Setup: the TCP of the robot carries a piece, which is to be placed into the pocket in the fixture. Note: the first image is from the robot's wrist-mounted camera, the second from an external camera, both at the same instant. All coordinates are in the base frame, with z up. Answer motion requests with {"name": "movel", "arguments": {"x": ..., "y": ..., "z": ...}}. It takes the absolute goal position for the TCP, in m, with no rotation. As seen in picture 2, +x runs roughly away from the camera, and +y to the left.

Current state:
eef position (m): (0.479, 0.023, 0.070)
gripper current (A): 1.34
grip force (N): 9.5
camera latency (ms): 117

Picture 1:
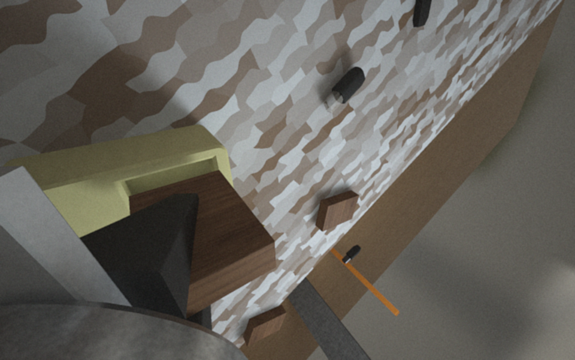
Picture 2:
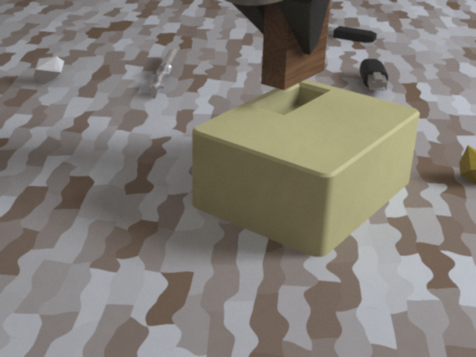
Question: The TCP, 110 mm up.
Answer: {"name": "movel", "arguments": {"x": 0.479, "y": 0.023, "z": 0.180}}
